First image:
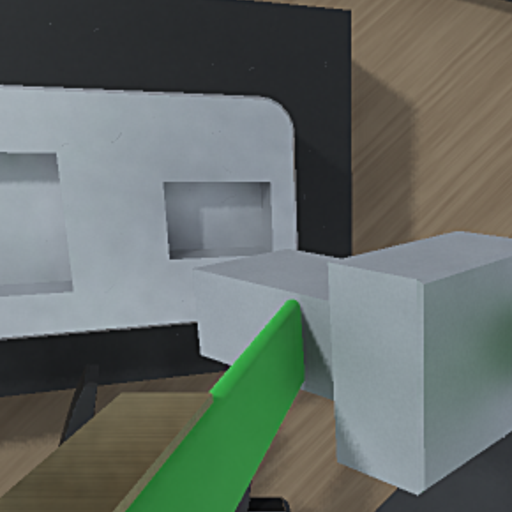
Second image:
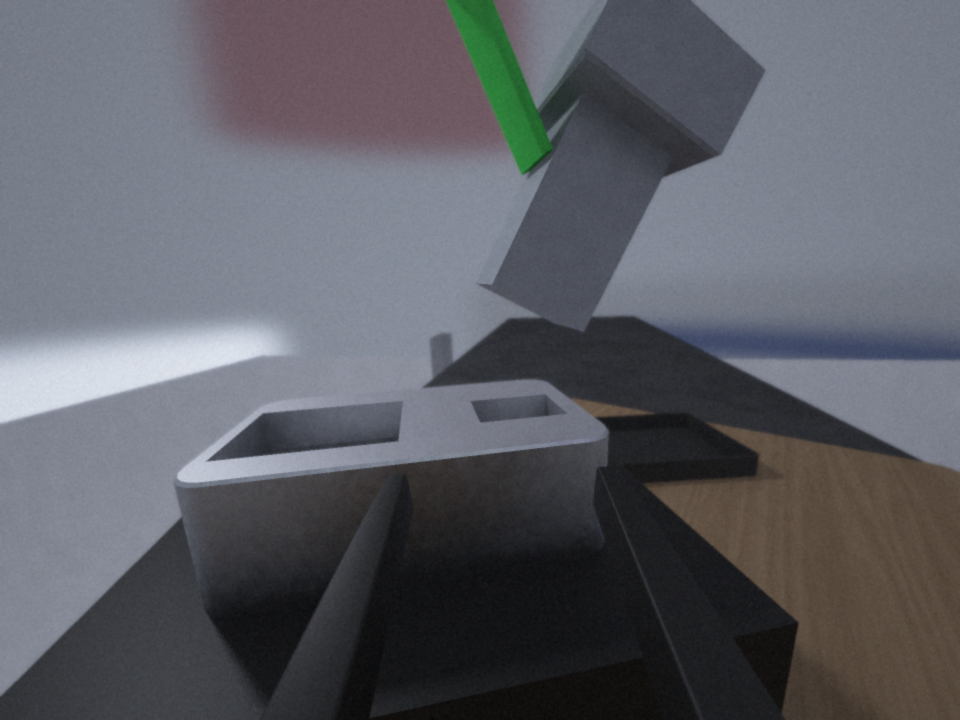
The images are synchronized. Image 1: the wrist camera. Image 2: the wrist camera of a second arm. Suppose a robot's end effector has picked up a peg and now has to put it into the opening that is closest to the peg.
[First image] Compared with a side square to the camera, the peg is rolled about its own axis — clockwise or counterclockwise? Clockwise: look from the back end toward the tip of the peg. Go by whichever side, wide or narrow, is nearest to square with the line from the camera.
counterclockwise
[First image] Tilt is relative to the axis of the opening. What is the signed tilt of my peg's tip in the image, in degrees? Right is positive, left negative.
-28°
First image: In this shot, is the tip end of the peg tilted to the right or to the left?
It's tilted to the left.
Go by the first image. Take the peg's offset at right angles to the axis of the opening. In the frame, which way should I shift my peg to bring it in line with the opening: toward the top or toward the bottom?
top
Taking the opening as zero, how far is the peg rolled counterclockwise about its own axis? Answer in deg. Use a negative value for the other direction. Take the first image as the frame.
2
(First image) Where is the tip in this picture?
[245, 299]
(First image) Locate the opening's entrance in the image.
[220, 220]
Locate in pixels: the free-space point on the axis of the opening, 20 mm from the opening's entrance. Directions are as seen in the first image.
[230, 229]
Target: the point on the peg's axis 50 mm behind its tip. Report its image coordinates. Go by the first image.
[375, 332]
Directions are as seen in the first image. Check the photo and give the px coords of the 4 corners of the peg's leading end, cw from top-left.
[191, 268], [287, 248], [292, 325], [200, 354]
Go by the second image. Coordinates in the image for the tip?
[526, 306]
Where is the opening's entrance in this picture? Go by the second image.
[516, 407]
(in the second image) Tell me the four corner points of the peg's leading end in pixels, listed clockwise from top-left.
[476, 283], [492, 284], [583, 331], [553, 322]
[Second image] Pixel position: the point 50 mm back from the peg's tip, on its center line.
[596, 164]
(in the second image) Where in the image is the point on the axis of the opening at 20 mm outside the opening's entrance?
[515, 359]
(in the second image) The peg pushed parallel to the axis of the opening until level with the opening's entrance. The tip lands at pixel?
[527, 422]
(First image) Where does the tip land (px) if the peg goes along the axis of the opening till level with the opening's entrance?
[222, 270]
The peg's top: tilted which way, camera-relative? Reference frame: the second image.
Away from the camera.
